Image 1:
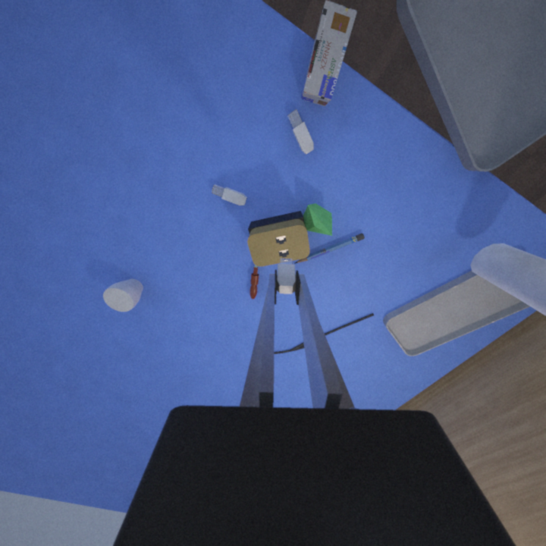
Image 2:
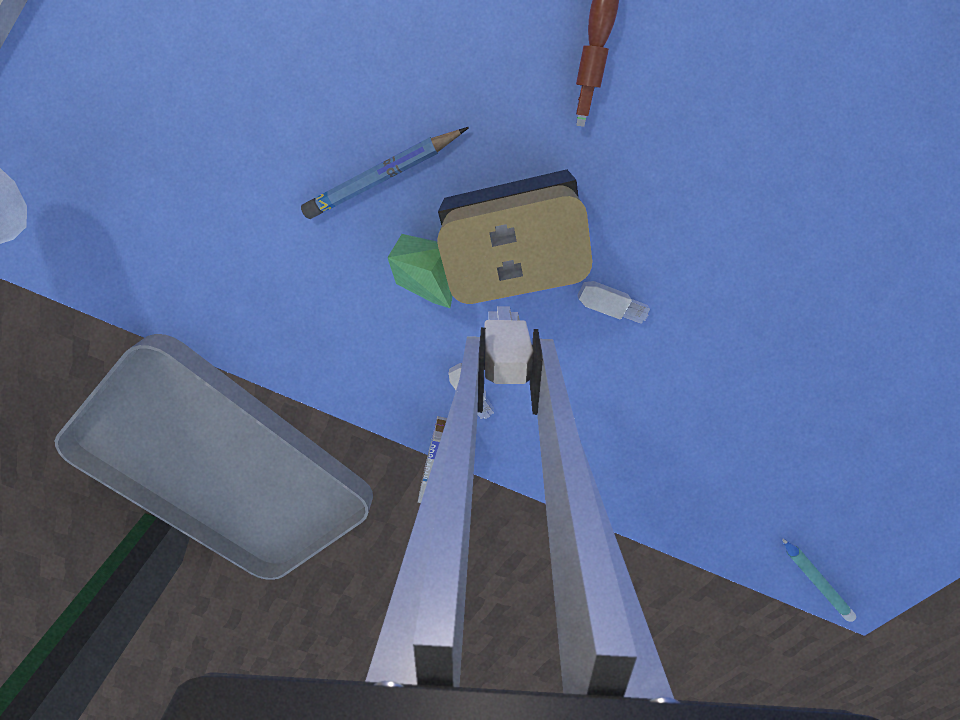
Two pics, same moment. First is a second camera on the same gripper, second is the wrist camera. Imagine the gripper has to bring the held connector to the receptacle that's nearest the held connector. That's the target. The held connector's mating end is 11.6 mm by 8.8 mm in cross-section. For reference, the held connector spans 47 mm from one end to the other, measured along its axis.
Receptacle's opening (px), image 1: (280, 239)
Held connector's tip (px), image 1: (286, 261)
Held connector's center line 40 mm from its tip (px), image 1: (286, 285)
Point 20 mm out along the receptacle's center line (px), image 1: (281, 245)
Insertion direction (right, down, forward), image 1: [0.02, -0.47, 0.88]
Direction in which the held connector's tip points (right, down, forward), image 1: [0.06, -0.52, 0.85]
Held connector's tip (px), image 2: (502, 319)
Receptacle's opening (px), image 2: (509, 271)
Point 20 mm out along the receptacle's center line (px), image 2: (510, 285)
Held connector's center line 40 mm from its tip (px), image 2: (508, 364)
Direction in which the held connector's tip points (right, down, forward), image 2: [0.01, -0.45, 0.90]
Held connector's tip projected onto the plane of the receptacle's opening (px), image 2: (501, 270)
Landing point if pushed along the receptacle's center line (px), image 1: (284, 240)
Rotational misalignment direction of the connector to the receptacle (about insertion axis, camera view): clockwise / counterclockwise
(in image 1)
clockwise
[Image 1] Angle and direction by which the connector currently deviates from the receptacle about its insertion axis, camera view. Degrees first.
13° clockwise
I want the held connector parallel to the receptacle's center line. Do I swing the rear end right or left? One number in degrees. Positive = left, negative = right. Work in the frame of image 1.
-2
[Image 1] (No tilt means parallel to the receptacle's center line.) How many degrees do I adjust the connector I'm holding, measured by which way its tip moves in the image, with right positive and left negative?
-2°
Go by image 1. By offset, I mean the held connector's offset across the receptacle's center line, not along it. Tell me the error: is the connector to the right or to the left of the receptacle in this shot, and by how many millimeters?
To the right, 4 millimeters
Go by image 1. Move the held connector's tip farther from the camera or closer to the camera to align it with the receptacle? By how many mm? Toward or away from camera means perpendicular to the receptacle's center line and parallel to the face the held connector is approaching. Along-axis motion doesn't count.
Closer, 1 mm
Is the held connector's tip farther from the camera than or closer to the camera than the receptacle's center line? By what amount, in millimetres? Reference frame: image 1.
Farther, 1 mm
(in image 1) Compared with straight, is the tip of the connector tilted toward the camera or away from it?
The tip is tilted 3° toward the camera.
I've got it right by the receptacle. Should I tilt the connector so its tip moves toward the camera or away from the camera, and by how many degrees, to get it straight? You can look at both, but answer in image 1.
Tip away from the camera, 3°
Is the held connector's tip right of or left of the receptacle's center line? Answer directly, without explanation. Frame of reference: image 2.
Left
